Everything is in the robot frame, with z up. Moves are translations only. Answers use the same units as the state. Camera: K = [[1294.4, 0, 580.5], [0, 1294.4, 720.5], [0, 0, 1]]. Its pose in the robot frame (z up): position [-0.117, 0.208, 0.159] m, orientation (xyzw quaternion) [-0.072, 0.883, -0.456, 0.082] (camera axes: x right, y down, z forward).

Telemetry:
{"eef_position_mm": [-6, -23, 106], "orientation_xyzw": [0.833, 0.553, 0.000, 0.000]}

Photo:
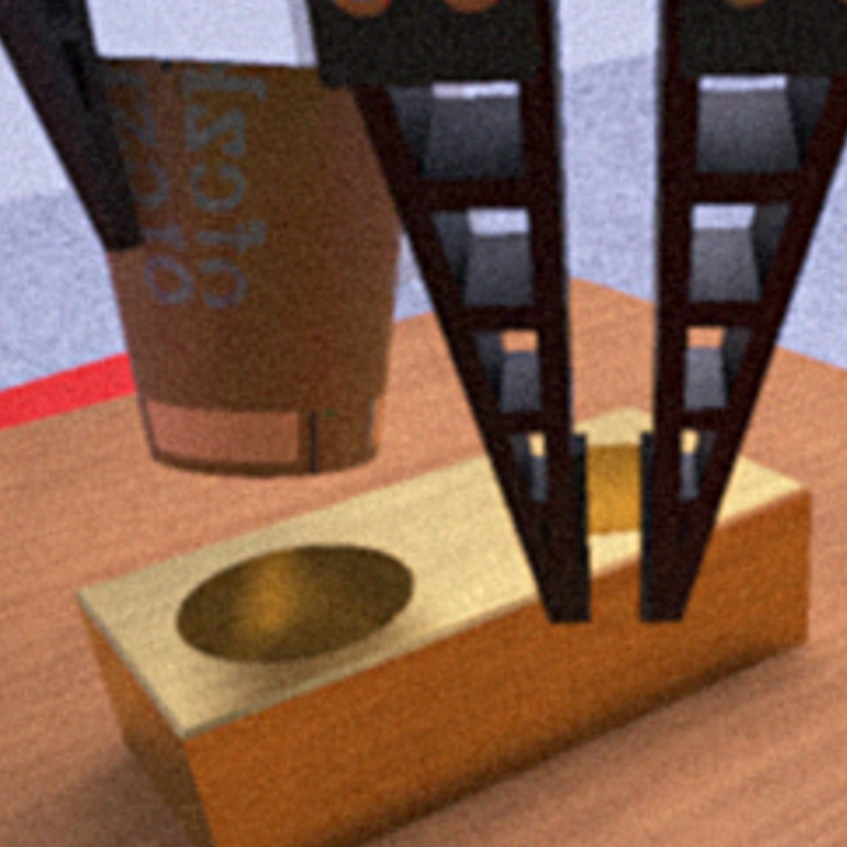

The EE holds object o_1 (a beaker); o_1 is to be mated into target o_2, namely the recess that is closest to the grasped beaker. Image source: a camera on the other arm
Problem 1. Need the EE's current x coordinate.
-6 mm

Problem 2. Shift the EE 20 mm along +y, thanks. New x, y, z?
[-6, -3, 106]
